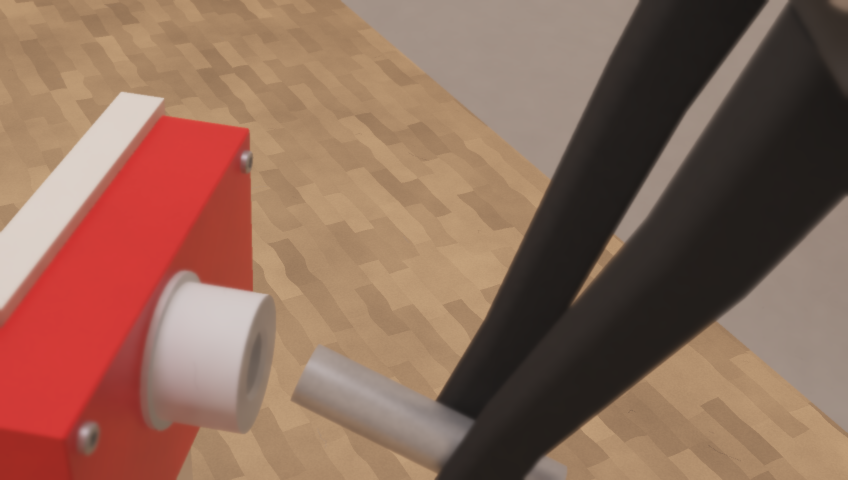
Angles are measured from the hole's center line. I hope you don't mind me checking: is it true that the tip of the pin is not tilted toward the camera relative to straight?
No

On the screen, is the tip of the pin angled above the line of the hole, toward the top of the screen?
Yes

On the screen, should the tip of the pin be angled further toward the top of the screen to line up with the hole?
No
